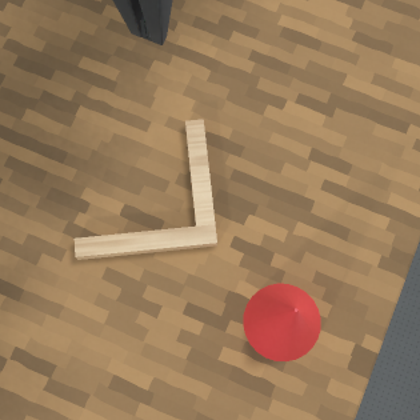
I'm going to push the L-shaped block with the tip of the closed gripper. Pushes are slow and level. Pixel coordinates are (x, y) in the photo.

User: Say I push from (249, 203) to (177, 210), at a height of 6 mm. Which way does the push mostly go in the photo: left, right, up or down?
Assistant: left

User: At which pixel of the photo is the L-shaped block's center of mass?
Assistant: (170, 211)

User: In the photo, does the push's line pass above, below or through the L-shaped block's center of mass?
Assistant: Through it

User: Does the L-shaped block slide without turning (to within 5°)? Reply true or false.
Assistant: true
